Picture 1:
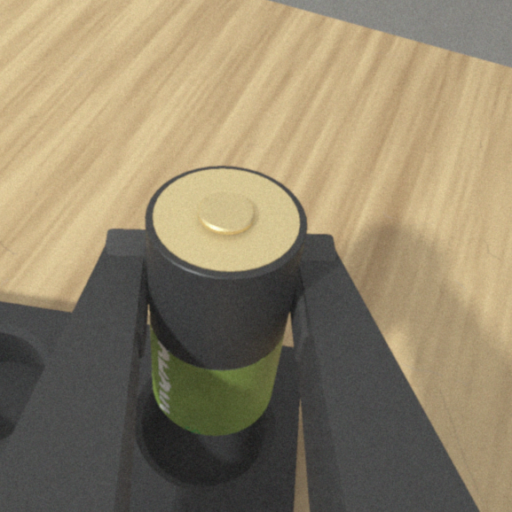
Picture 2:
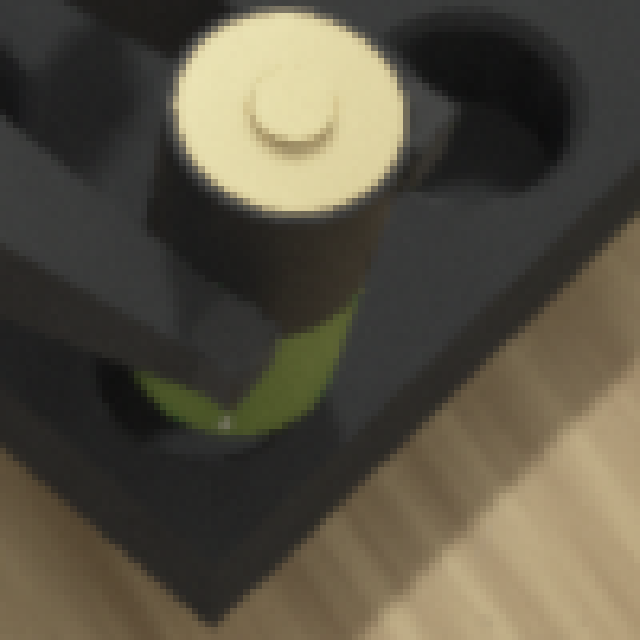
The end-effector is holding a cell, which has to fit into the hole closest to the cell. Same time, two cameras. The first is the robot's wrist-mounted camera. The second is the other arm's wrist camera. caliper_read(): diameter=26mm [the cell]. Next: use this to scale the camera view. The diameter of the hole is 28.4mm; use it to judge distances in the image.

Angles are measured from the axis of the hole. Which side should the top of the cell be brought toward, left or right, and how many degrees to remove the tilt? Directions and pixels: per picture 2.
Left, 5°

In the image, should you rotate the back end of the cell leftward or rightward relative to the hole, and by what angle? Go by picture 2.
Leftward, 5°

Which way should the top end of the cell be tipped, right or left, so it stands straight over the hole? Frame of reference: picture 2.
It should be tipped left.

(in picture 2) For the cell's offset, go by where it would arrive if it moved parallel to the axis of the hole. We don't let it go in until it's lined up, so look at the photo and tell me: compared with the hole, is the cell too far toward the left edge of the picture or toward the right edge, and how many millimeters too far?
Toward the right edge, 4 mm

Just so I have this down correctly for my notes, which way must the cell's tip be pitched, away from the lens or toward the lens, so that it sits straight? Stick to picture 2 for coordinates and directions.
Toward

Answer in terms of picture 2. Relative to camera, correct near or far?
Far

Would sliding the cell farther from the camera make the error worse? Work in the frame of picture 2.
No

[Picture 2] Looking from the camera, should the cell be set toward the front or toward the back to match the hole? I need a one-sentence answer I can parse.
It should be set toward the back.
